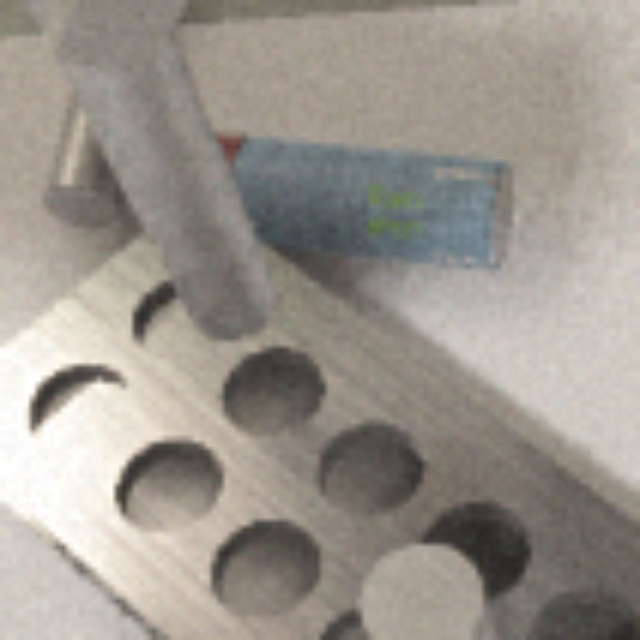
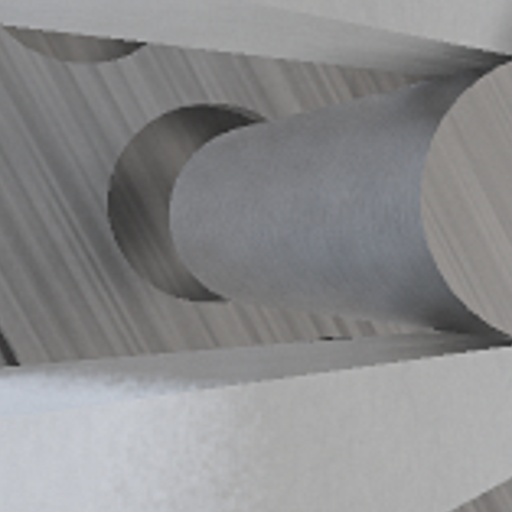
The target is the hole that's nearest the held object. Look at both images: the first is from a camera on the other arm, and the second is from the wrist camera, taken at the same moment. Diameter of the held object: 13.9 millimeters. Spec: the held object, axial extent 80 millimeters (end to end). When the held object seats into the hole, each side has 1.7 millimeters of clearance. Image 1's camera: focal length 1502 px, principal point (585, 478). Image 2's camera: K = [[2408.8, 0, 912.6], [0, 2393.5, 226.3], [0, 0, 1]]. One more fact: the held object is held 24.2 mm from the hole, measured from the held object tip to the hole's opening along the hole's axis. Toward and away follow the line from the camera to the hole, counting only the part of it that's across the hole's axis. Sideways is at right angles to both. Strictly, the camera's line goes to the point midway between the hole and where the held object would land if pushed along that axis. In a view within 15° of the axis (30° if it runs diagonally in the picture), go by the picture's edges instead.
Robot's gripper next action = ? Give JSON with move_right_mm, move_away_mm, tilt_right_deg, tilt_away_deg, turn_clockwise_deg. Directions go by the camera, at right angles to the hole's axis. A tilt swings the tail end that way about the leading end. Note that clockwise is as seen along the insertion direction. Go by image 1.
{"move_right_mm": -0.2, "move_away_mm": -1.2, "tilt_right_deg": 0, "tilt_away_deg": 0, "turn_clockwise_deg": 0}
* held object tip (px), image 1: (233, 302)
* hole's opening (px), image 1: (273, 391)
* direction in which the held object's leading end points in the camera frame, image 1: [0.05, 0.46, 0.89]
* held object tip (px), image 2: (262, 215)
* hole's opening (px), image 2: (213, 203)
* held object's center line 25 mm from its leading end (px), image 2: (328, 211)
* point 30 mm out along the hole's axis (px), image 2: (278, 199)
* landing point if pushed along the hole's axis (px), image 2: (211, 216)
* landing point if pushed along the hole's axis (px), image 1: (272, 385)
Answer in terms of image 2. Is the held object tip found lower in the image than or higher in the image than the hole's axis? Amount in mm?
1.2 mm lower
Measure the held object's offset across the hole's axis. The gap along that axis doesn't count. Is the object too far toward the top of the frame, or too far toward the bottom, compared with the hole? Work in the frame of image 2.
Too far toward the bottom
